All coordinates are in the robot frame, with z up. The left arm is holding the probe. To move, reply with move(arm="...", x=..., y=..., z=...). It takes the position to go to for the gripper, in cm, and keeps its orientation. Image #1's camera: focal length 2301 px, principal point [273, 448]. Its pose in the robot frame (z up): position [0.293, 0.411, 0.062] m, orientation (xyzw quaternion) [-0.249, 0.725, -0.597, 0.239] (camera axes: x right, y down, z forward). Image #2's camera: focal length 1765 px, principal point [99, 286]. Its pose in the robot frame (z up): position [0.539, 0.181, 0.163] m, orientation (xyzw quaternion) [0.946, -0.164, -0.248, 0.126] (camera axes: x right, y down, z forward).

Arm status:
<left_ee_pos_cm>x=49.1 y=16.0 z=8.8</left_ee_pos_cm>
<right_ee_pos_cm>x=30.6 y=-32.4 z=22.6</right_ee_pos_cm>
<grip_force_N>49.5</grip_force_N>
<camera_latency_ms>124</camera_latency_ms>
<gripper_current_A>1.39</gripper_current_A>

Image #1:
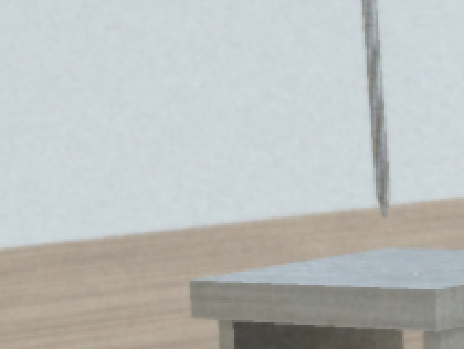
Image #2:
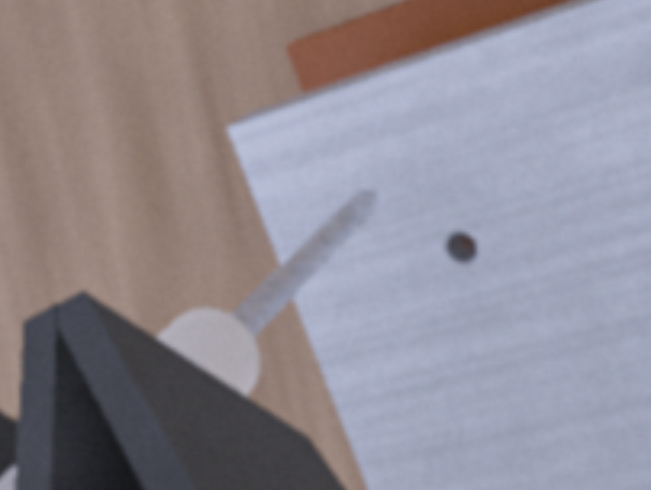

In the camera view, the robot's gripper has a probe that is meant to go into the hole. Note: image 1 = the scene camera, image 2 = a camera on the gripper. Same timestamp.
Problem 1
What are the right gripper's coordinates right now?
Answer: x=30.6 y=-32.4 z=22.6
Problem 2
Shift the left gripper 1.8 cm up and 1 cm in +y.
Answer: move(arm="left", x=49.1, y=17.0, z=10.6)
